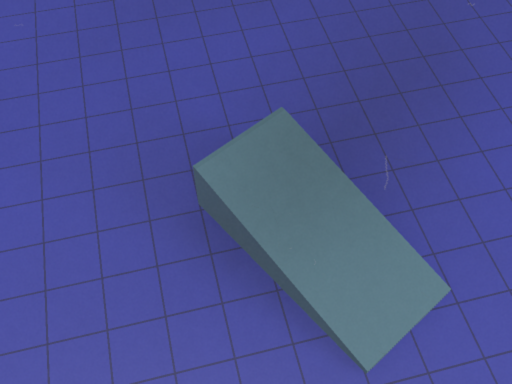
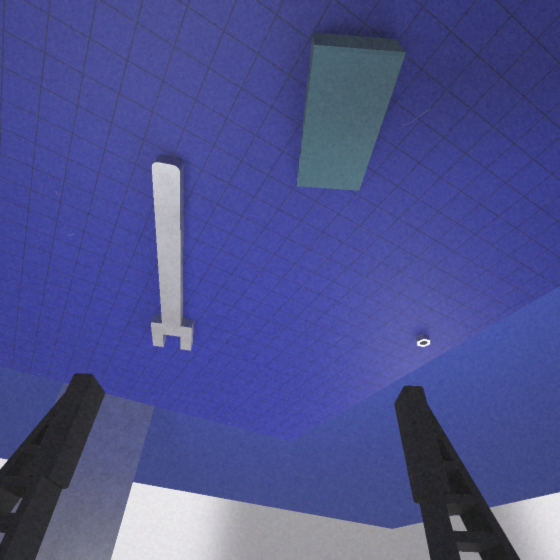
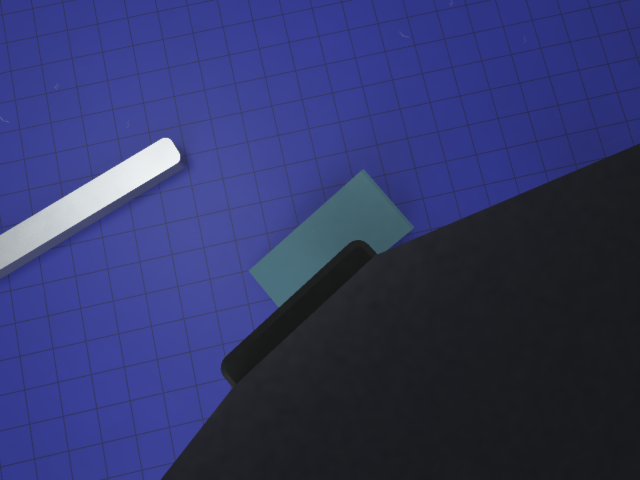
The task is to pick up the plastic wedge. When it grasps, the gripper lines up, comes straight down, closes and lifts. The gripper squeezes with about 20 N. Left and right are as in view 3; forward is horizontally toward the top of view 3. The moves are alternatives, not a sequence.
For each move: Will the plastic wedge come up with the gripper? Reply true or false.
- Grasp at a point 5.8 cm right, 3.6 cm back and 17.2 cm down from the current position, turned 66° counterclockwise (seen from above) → false
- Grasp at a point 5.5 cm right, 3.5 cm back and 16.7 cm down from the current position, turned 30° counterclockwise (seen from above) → false
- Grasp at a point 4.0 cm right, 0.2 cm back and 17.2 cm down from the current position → true
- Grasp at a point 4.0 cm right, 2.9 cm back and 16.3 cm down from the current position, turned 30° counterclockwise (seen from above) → false
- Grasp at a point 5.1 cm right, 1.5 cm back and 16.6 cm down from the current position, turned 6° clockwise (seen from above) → true
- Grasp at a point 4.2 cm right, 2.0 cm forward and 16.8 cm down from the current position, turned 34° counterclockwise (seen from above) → false
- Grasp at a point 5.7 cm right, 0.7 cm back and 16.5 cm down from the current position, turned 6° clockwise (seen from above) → true
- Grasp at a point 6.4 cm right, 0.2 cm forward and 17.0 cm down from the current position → true
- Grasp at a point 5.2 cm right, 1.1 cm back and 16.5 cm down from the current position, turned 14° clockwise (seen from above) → true
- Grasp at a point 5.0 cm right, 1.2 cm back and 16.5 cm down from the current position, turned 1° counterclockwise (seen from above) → true
